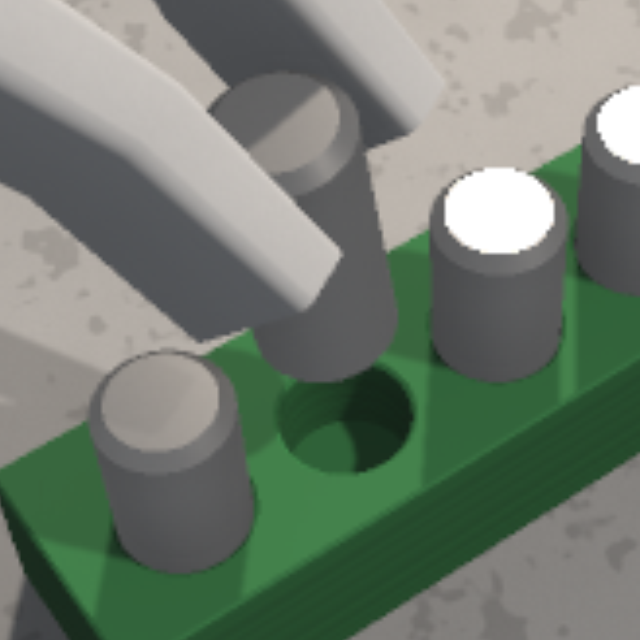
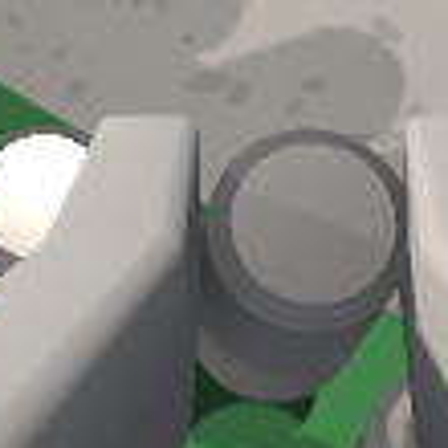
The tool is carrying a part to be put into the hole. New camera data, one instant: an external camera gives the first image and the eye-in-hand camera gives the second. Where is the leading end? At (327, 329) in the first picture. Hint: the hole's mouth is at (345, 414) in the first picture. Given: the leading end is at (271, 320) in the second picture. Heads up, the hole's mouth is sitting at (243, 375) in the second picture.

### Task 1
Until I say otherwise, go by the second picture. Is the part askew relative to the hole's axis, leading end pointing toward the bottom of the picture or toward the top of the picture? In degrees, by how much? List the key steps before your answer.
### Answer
Leading end at (271, 320)
30 mm back along its center line: (300, 254)
If it were straight, that would be at (277, 233)
The difference has a component of 19.9 px toward the bottom of the picture
At about 10.33 px/mm, that's 19.9 / 10.33 = 1.9 mm
Its top leans asin(1.9 / 30) = 4° that way, so its leading end points toward the top of the picture
Answer: up, 4°

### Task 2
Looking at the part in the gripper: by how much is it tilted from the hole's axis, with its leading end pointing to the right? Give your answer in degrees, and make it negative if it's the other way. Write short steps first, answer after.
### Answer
Leading end at (271, 320)
30 mm back along its center line: (300, 254)
If it were straight, that would be at (277, 233)
The difference has a component of 22.9 px to the right
At about 10.88 px/mm, that's 22.9 / 10.88 = 2.1 mm
Its top leans asin(2.1 / 30) = 4° that way, so its leading end points to the left
Answer: -4

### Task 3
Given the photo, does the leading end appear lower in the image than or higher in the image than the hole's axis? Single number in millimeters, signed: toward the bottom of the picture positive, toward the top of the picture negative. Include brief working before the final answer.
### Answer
Leading end at (271, 320), hole at (243, 375)
Gap along the axis ≈ 23.8 mm
Pushed straight in, it lands at (268, 374)
Its miss has a component of 1.5 px toward the top of the picture
Scale that way ≈ 8.08 px/mm
Offset = 1.5 / 8.08 = 0.2 mm
Answer: -0.2

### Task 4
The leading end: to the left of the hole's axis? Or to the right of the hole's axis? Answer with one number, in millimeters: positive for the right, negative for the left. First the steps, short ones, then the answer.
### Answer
Leading end at (271, 320), hole at (243, 375)
Gap along the axis ≈ 23.8 mm
Pushed straight in, it lands at (268, 374)
Its miss has a component of 25.1 px to the right
Scale that way ≈ 8.38 px/mm
Offset = 25.1 / 8.38 = 3.0 mm
Answer: 3.0
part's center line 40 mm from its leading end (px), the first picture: (276, 129)
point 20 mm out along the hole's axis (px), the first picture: (338, 329)
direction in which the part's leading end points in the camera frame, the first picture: [0.08, 0.56, 0.82]
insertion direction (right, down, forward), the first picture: [0.00, 0.60, 0.80]
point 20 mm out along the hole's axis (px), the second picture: (243, 331)
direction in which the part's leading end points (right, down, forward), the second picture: [-0.10, 0.37, 0.92]
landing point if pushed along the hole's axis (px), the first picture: (337, 431)

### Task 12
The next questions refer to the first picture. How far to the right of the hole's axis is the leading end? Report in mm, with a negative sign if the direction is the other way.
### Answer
-1.3

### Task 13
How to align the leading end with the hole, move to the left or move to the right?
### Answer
right
